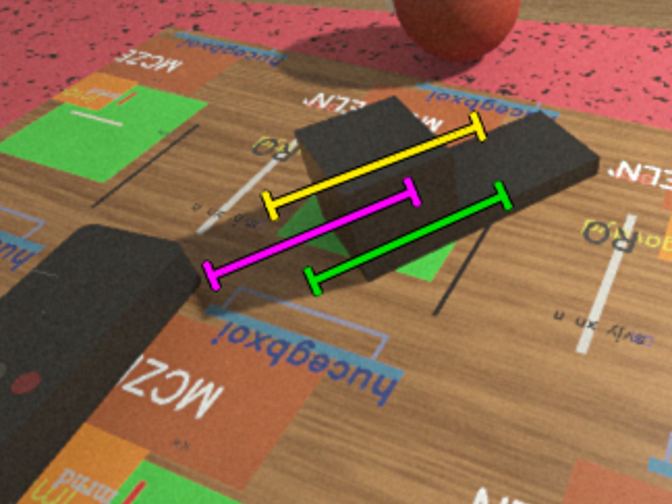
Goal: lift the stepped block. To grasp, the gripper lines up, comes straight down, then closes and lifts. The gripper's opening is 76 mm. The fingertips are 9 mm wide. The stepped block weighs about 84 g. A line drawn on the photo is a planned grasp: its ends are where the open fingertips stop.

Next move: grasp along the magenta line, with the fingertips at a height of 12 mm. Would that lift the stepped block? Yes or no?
No
